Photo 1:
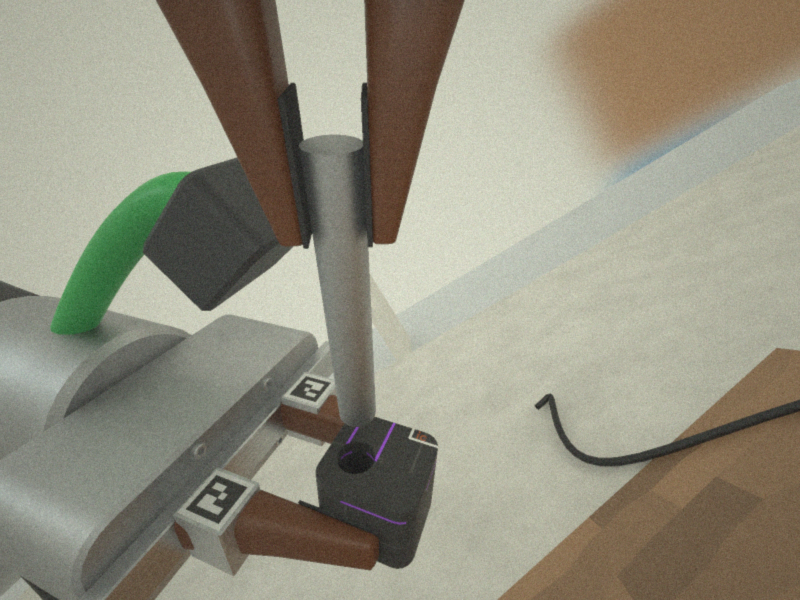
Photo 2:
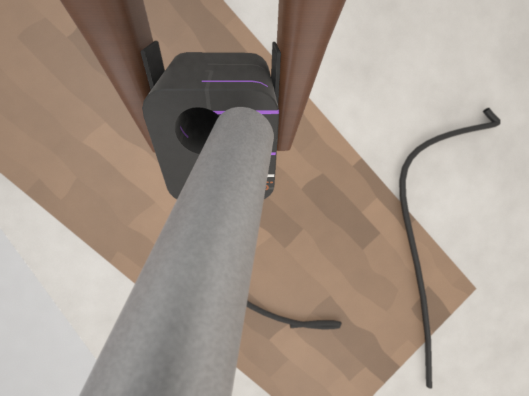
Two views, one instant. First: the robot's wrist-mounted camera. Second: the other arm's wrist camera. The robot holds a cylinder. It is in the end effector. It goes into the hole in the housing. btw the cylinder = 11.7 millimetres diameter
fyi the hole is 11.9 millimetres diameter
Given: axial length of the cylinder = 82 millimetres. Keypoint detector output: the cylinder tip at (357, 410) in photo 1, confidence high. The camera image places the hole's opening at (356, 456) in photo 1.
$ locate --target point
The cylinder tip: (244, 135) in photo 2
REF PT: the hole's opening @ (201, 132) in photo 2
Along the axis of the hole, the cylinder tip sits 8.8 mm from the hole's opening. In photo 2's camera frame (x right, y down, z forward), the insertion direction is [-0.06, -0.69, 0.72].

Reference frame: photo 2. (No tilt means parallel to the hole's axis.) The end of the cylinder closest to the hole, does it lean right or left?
It leans right.
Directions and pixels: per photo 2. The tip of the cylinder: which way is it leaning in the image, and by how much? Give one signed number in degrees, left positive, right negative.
-9°
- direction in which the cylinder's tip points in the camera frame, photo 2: [0.12, -0.71, 0.69]
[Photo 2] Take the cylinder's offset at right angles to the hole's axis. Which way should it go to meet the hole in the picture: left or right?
Left
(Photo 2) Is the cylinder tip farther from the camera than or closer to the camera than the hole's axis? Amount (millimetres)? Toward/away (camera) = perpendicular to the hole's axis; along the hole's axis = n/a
closer, 5.9 mm
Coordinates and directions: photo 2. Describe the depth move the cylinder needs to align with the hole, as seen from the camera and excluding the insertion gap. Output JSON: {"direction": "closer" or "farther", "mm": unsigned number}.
{"direction": "farther", "mm": 5.9}
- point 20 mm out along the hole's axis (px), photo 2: (188, 189)
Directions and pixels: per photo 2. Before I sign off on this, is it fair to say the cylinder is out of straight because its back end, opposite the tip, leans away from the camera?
Yes
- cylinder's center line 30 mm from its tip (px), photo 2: (198, 277)
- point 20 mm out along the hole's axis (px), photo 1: (354, 409)
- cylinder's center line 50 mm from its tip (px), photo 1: (345, 286)
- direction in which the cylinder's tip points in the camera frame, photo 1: [-0.01, 0.77, 0.64]
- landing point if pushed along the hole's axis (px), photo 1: (358, 430)
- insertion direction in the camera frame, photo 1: [-0.04, 0.87, 0.49]
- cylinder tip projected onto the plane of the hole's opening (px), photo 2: (243, 115)
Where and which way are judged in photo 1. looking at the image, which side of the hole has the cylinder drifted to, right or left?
right
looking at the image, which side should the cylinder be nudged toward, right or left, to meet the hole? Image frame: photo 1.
left
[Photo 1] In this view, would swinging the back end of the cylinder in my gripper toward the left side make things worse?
Yes
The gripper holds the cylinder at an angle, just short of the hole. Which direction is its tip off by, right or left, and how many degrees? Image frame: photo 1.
Right, 2 degrees
